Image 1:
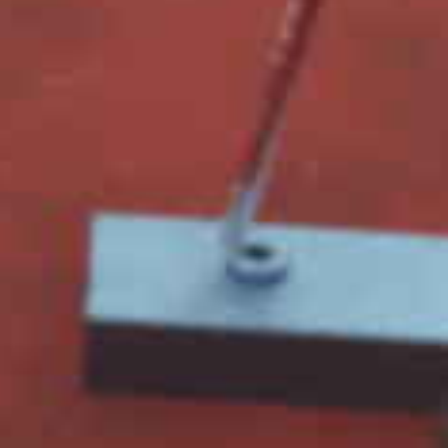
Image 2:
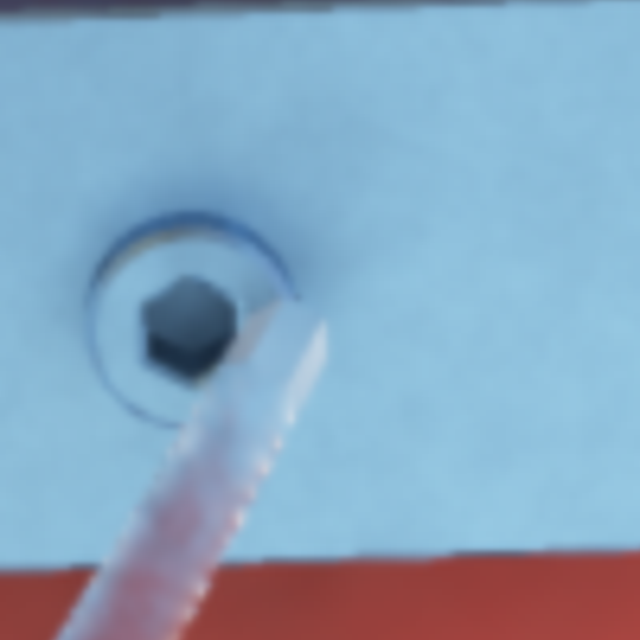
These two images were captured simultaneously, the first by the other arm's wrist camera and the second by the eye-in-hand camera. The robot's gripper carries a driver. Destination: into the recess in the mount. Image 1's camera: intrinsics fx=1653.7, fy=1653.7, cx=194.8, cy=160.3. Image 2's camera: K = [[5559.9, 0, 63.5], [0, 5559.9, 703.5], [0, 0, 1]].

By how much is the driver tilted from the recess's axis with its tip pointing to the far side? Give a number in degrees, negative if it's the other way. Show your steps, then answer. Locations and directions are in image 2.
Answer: Tip at (287, 337)
30 mm back along its center line: (158, 568)
If it were straight, that would be at (305, 593)
The difference has a component of 26.4 px to the near side
At about 29.24 px/mm, that's 26.4 / 29.24 = 0.9 mm
Its back end leans asin(0.9 / 30) = 2° that way, so its tip points to the far side
Final answer: +2

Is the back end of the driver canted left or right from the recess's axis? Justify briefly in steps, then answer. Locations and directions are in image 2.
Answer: Tip at (287, 337)
30 mm back along its center line: (158, 568)
If it were straight, that would be at (305, 593)
The difference has a component of 145.2 px left
At about 30.85 px/mm, that's 145.2 / 30.85 = 4.7 mm
Its back end leans asin(4.7 / 30) = 9° that way, so its tip points right
Final answer: Left

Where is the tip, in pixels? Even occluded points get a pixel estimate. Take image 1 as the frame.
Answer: (229, 246)

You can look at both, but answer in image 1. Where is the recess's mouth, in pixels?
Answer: (258, 251)

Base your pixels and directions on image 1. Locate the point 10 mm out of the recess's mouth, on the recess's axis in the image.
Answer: (267, 181)

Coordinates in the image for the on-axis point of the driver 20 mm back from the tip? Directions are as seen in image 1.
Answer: (273, 107)

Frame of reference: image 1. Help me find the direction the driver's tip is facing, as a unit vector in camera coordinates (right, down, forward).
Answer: [-0.24, 0.82, 0.52]

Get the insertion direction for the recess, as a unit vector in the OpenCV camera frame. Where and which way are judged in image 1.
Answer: [-0.09, 0.86, 0.51]

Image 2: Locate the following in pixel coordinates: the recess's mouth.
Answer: (191, 332)

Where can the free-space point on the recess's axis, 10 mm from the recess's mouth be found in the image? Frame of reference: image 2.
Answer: (192, 409)

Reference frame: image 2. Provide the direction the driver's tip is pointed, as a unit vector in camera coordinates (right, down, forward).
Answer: [0.18, -0.31, 0.93]

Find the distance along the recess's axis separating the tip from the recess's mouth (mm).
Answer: 0.4

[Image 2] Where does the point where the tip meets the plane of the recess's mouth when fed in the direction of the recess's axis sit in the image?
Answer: (287, 334)

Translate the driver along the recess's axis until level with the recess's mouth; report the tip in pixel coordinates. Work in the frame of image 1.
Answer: (228, 248)
